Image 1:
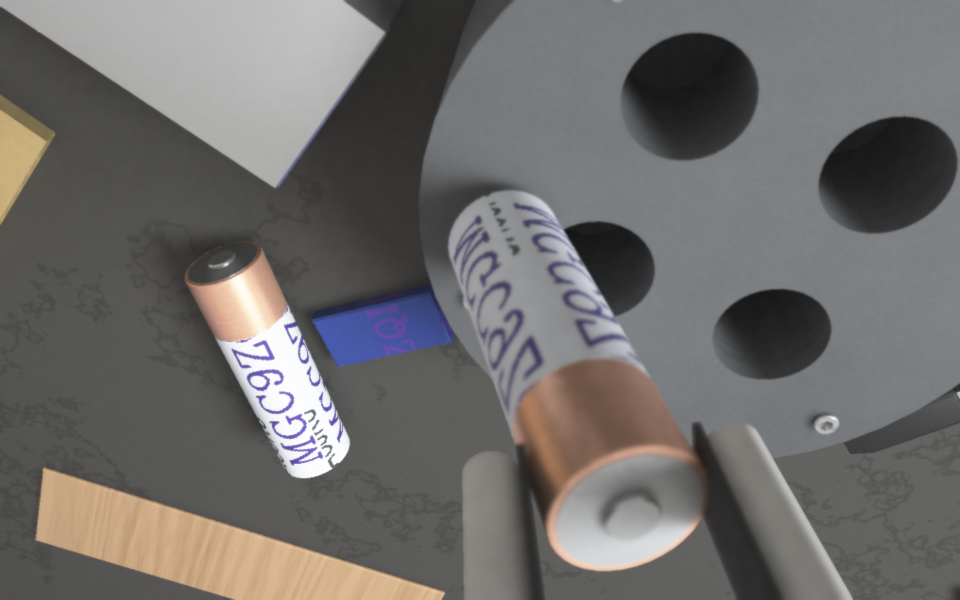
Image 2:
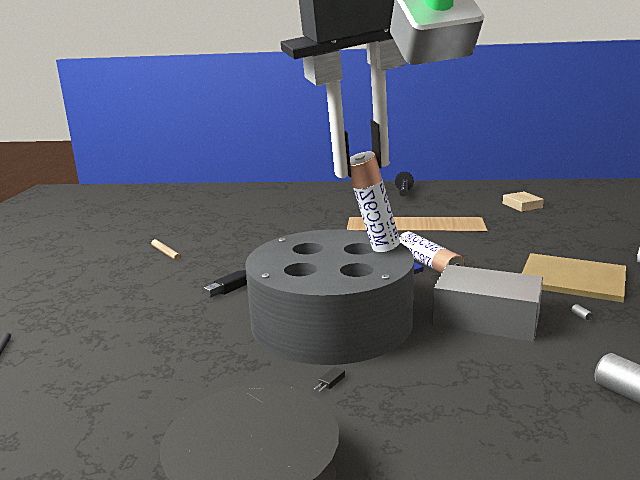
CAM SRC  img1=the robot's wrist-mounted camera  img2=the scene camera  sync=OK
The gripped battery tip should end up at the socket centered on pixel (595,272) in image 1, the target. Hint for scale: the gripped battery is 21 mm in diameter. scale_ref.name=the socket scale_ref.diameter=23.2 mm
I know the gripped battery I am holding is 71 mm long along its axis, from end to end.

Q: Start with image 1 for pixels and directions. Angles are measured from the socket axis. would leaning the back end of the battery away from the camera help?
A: yes

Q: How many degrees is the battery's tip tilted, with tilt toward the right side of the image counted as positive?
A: -17°

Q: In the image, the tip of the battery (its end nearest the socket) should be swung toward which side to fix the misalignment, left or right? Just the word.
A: right

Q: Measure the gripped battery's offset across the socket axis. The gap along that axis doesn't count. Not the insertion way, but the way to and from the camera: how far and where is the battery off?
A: 9.0 mm too close to the camera

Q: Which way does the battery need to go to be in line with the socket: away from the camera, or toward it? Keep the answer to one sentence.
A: It needs to go away from the camera.

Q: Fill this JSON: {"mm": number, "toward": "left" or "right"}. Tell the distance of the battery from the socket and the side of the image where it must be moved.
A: {"mm": 17.7, "toward": "right"}

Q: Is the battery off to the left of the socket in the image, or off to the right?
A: It's off to the left.
